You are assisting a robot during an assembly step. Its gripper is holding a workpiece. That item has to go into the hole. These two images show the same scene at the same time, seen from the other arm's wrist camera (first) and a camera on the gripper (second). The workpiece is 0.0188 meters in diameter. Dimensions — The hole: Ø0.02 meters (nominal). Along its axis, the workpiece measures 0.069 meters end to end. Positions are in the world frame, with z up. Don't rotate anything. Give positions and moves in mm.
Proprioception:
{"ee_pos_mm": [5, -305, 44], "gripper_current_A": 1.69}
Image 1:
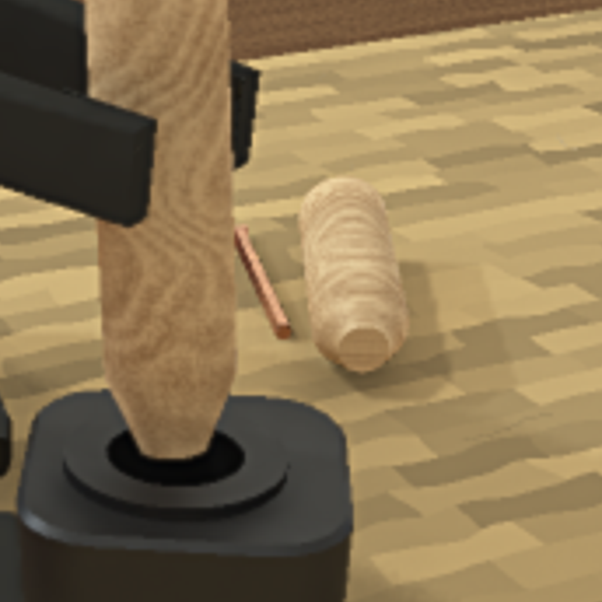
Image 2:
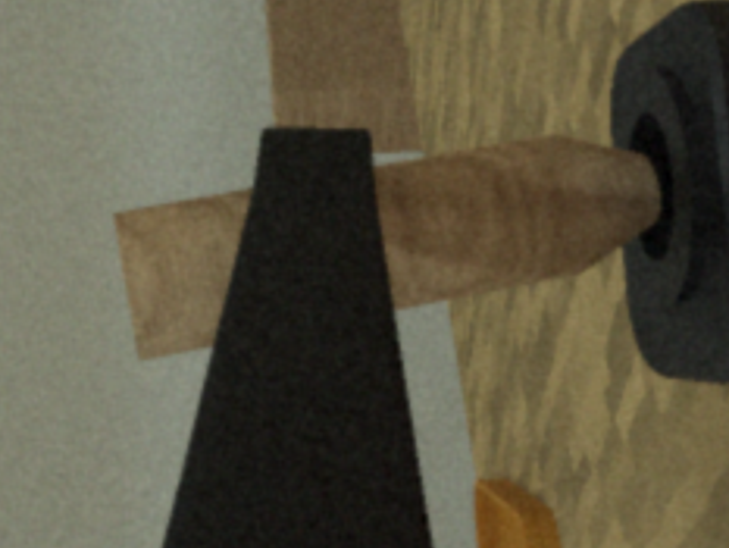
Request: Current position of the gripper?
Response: [5, -305, 44]
